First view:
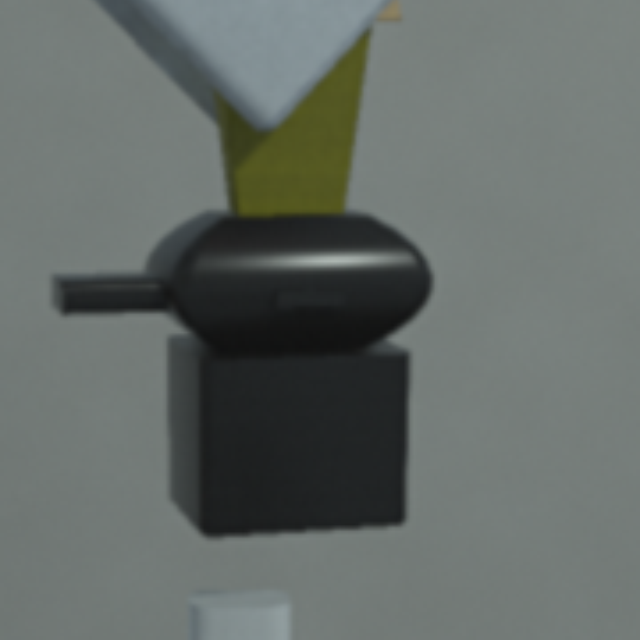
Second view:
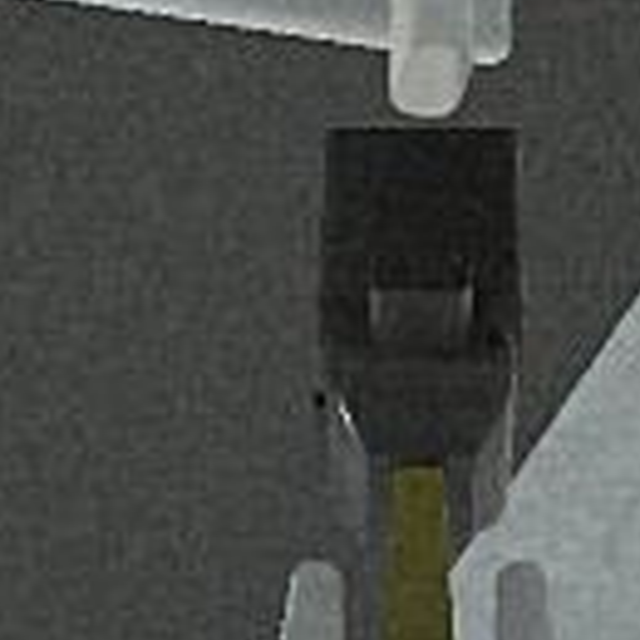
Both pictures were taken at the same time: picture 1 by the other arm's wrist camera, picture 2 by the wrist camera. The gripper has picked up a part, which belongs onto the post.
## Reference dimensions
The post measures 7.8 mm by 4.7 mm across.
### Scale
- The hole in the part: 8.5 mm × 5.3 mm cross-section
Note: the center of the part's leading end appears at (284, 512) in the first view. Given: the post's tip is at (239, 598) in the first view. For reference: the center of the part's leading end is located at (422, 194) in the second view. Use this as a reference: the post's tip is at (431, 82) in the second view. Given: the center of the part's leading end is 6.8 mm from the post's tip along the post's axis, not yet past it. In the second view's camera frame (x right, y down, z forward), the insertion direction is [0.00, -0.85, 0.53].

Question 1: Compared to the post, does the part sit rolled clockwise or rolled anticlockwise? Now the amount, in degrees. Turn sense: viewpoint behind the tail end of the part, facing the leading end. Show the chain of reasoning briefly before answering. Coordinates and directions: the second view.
Across its leading end, its midline runs from (327, 193) to (516, 194)
Matched to the post, that would run from (329, 180) to (513, 207)
So it's rolled about 14° anticlockwise
Answer: 14 degrees anticlockwise
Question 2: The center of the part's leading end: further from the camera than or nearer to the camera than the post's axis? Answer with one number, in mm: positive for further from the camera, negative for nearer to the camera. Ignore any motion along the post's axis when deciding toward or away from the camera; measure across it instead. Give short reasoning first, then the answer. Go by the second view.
The second view: leading end at (422, 194), post at (431, 82)
The first view: leading end at (284, 512), post at (239, 598)
Let g be the gap along the axis, d the offset away from the second view's camera, and s the offset to the right in the second view
s ≈ -0.6 mm
In the second view it looks 7.5 mm out along the axis: 0.8 g + 0.6 d = 7.5
In the first view it looks 3.4 mm across the axis (right is positive): 0.97 d - 0.24 s = 3.4
Solving: g = 6.9 mm, d = 3.4 mm
Answer: 3.4
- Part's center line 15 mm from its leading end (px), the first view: (285, 317)
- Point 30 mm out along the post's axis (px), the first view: (239, 206)
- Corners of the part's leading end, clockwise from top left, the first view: (166, 498), (357, 487), (410, 526), (201, 540)
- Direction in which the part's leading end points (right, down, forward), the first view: [0.00, 0.97, 0.24]
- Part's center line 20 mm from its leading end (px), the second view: (420, 458)
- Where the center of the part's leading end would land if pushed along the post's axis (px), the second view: (422, 112)
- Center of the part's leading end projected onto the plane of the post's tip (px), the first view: (283, 597)
